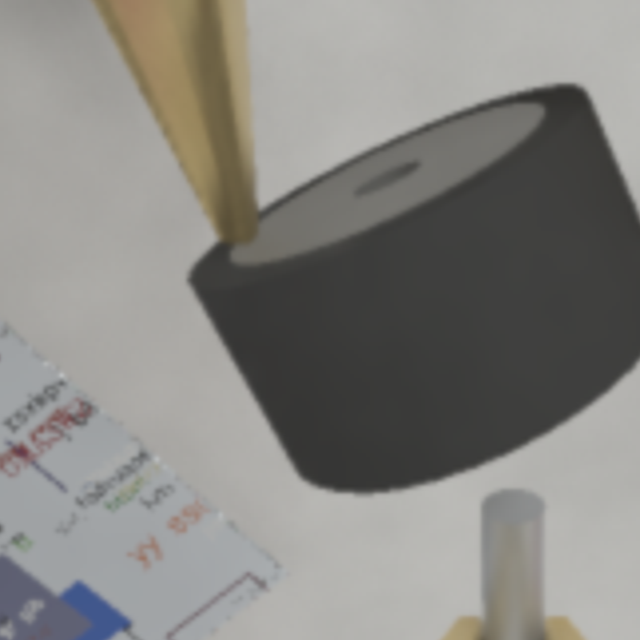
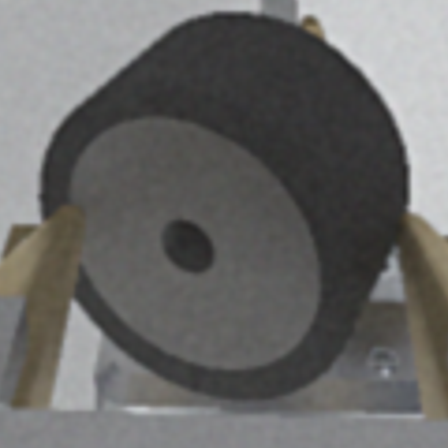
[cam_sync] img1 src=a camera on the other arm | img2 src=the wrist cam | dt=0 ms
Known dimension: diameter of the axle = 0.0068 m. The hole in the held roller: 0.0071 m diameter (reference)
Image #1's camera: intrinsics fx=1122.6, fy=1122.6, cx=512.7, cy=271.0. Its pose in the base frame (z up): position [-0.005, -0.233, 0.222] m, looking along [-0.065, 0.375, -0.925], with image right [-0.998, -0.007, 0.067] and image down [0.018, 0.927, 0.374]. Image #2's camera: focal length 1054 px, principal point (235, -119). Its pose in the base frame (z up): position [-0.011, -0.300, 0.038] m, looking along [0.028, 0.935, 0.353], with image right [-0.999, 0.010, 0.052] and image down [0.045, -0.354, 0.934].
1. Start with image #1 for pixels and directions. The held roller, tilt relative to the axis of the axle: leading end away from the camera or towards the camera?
Towards

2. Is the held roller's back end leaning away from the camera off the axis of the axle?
Yes

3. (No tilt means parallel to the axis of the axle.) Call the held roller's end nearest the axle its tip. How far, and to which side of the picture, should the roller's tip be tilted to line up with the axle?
23.7° to the left

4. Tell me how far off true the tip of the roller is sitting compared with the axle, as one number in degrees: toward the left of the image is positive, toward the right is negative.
-23.7°

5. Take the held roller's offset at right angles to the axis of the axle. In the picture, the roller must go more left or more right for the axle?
More right

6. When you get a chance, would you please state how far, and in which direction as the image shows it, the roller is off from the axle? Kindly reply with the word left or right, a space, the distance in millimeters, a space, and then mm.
left 3.2 mm
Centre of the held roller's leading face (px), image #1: (481, 371)
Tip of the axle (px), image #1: (513, 505)
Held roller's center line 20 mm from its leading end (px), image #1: (394, 194)
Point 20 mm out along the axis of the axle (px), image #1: (513, 330)
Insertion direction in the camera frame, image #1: [0.00, 0.94, 0.35]
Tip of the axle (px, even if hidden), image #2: (283, 99)
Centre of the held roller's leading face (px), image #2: (262, 152)
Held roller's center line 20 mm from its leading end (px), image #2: (194, 238)
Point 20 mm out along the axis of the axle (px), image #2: (287, 181)
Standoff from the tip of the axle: 15.1 mm
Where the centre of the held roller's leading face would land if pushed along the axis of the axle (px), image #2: (261, 93)
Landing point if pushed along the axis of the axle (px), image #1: (482, 501)

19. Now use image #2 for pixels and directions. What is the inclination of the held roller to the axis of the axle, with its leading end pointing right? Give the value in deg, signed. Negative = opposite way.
23.6

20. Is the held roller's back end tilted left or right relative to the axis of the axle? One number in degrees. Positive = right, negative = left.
-23.6
